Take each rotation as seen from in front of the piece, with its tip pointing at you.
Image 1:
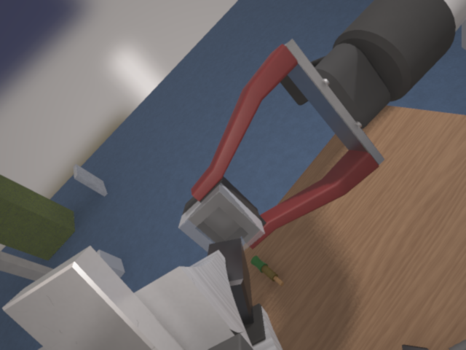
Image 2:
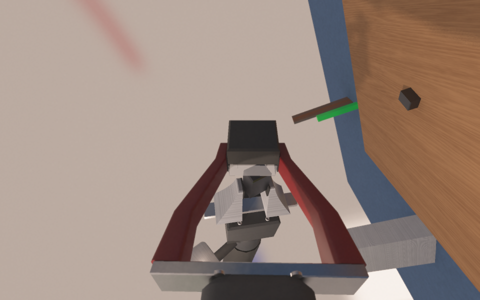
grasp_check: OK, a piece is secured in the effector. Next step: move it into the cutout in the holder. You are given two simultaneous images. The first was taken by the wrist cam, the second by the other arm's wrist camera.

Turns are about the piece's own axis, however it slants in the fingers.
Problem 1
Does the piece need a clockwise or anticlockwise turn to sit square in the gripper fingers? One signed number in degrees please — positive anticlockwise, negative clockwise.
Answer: -21
